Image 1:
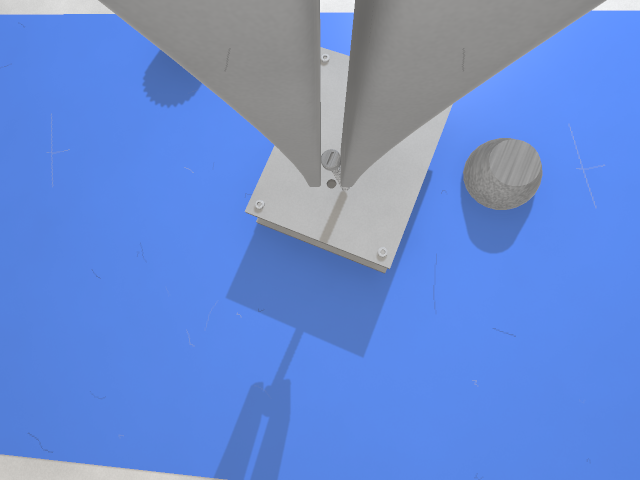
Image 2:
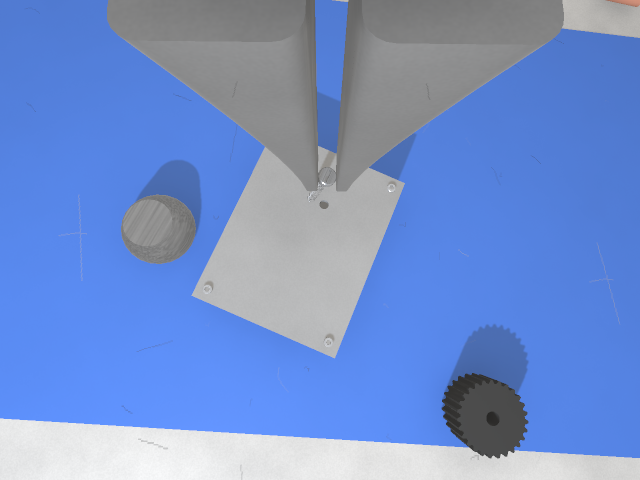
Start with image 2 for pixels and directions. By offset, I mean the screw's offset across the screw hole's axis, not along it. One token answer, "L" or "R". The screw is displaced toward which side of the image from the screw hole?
L
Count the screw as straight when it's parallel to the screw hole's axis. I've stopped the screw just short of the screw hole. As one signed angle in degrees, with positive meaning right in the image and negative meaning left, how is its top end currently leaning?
10°
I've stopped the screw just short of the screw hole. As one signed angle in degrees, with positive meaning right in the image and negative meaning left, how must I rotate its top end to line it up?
-10°
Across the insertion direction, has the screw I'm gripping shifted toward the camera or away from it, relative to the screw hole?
It has shifted away from the camera.
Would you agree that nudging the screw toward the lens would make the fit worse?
No
